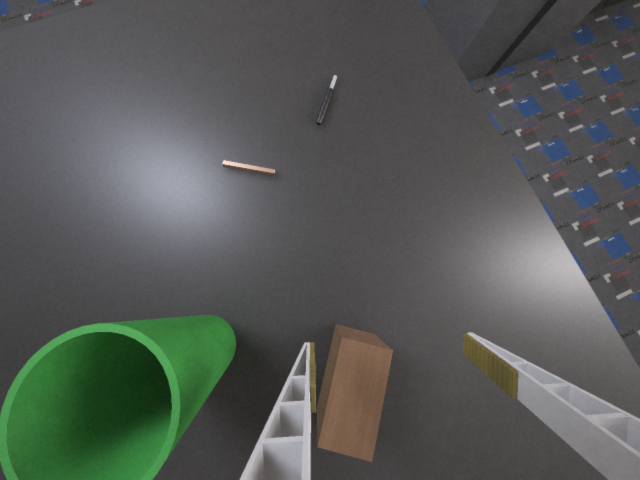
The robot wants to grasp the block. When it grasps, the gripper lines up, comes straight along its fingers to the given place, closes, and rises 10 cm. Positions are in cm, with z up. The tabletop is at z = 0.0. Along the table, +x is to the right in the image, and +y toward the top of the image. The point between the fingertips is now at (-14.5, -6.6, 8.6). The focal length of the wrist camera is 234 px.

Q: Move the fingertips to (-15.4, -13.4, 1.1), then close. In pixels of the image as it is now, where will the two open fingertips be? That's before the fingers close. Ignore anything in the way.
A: (303, 414) and (403, 407)

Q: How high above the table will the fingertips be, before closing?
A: 1.1 cm

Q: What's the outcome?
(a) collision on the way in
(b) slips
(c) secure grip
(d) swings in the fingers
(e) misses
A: c

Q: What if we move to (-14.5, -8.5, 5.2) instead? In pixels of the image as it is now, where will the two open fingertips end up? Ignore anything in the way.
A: (315, 366) and (435, 359)

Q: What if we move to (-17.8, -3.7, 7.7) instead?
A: (258, 294) and (393, 287)

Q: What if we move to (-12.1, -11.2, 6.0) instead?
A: (354, 419) and (482, 410)

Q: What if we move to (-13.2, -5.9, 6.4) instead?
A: (336, 329) and (460, 321)

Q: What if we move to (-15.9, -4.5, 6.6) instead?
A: (293, 306) and (418, 299)

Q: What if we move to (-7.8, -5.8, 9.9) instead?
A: (452, 341) and (609, 331)

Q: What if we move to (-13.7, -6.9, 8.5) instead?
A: (330, 357) and (476, 348)
